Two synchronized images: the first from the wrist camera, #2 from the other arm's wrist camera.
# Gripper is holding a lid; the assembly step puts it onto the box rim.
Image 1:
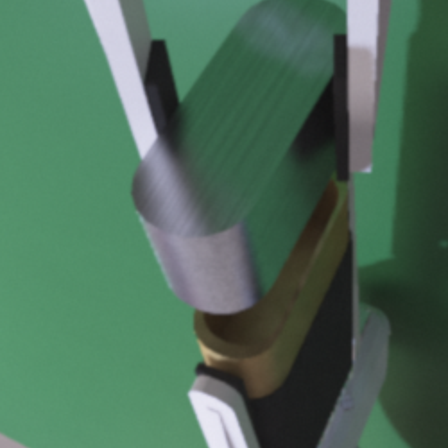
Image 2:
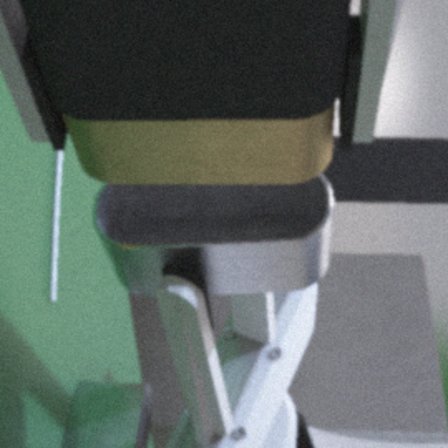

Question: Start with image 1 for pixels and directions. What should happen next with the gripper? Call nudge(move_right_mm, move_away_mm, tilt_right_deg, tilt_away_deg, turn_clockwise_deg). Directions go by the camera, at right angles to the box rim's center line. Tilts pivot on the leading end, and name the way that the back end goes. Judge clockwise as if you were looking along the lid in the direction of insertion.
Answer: nudge(-0.1, 0.0, 2, 1, -2)
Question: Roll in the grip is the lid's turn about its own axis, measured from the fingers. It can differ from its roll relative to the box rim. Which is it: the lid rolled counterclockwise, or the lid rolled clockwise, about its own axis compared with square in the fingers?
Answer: clockwise
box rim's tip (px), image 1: [273, 250]
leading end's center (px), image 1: [264, 190]
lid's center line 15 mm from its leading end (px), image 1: [255, 145]
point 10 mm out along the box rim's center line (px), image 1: [269, 226]
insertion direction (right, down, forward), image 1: [0.01, 0.53, 0.85]
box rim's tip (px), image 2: [203, 145]
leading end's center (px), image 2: [210, 203]
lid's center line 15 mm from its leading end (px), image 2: [216, 233]
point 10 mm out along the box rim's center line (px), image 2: [207, 171]
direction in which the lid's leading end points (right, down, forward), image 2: [-0.02, -0.53, -0.85]
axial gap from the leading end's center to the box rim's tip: 2.32 cm
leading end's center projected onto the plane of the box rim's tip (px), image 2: [203, 145]
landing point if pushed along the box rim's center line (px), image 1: [273, 250]
